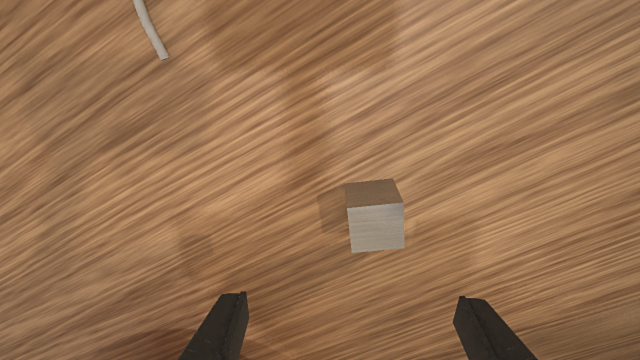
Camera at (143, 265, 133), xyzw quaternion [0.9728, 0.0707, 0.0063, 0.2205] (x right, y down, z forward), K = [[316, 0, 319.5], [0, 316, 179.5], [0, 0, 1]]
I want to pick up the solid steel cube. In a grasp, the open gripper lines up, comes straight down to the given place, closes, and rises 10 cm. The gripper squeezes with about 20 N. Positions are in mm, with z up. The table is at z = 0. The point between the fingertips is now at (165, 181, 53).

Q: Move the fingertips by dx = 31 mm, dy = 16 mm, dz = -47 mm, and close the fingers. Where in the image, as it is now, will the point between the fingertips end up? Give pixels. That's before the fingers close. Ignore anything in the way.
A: (416, 207)

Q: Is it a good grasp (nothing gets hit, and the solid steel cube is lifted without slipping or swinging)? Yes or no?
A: Yes
